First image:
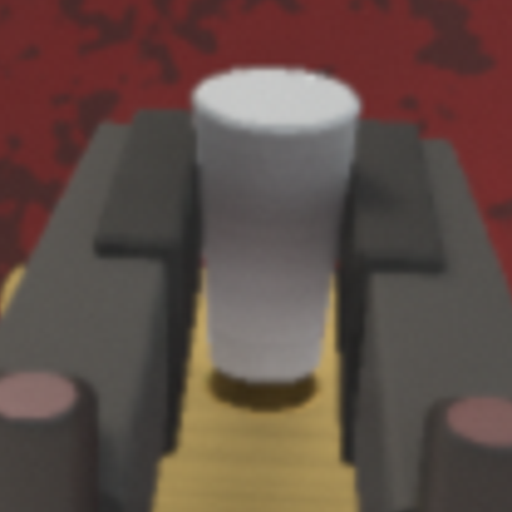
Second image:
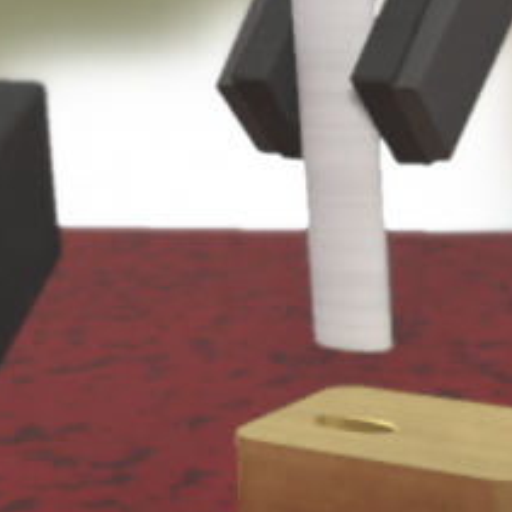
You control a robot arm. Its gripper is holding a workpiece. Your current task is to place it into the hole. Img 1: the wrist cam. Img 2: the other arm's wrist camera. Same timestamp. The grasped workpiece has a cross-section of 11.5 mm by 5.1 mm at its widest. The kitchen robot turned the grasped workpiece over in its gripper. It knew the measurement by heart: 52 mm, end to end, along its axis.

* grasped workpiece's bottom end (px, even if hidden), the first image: (264, 359)
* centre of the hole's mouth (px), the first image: (262, 384)
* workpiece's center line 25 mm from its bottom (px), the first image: (269, 259)
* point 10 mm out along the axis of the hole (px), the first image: (264, 363)
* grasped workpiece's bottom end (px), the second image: (353, 345)
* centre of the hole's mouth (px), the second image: (353, 423)
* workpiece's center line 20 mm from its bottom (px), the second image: (344, 200)
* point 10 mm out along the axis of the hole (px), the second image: (353, 352)
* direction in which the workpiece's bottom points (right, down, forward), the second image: [0.06, 0.94, 0.32]
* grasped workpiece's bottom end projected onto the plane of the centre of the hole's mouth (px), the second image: (353, 424)
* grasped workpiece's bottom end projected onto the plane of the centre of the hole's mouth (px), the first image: (263, 382)

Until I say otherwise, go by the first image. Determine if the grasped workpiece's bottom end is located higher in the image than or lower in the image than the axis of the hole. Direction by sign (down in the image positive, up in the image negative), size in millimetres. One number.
-0.2

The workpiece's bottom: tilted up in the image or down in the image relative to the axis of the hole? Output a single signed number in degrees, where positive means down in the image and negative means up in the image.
6

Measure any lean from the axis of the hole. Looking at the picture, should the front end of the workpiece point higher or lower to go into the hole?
higher

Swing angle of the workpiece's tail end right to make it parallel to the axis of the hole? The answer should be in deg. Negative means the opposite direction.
0

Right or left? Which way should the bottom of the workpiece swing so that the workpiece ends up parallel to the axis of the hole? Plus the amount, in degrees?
0 deg
